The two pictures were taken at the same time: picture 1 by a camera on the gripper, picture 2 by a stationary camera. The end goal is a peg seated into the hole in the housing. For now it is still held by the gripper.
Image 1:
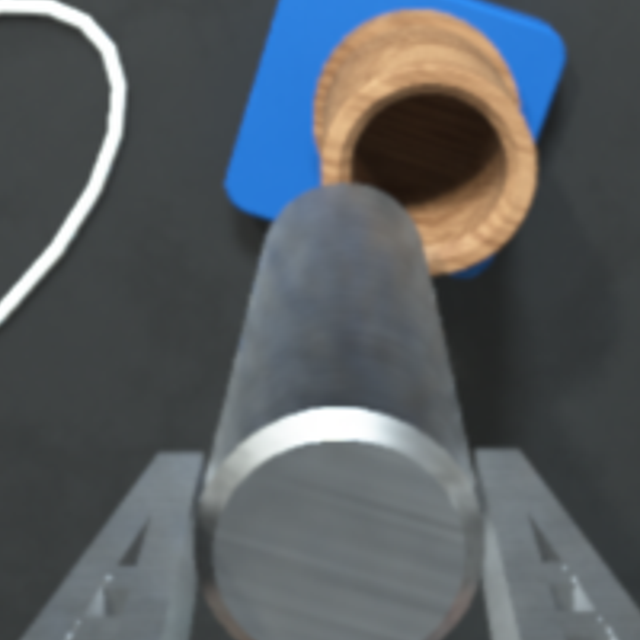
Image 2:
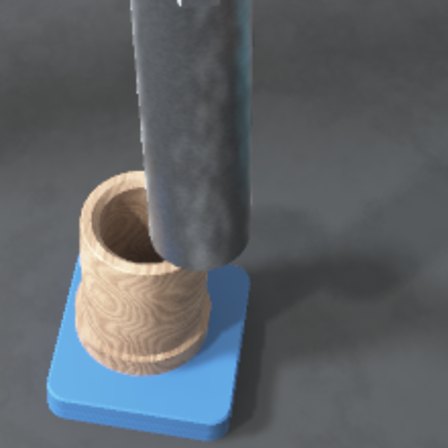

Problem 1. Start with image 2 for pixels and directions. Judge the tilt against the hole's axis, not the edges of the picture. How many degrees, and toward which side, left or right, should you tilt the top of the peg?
4.6 degrees, right

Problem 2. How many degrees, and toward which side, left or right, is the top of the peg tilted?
4.6 degrees, left

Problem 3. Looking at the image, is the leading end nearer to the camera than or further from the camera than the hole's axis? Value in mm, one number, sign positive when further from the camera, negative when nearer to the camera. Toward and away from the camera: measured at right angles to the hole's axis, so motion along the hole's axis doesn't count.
-12

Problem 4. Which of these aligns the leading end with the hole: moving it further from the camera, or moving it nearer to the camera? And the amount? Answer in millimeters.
12 mm further

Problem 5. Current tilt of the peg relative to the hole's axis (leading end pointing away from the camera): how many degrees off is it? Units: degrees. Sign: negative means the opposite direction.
1.5

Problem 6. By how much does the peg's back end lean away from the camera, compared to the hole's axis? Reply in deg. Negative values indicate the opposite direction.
-1.5

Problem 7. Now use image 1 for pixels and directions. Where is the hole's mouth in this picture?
(429, 173)

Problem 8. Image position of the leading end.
(344, 260)

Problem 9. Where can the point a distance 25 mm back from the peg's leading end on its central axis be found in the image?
(343, 298)

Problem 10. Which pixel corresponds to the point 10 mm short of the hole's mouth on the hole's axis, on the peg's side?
(432, 189)

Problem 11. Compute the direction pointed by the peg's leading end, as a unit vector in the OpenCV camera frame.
[-0.02, -0.26, 0.97]

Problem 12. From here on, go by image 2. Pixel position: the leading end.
(200, 233)

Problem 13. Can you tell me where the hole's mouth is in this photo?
(146, 220)

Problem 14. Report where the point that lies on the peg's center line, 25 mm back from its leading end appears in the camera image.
(198, 176)

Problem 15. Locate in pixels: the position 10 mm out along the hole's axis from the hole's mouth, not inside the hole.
(147, 198)

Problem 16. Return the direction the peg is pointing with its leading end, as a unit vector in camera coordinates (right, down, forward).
[0.03, 0.63, 0.78]

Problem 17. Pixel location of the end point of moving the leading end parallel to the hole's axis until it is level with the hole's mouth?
(197, 258)

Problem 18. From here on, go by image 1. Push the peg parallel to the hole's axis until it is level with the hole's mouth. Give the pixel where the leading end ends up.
(343, 240)
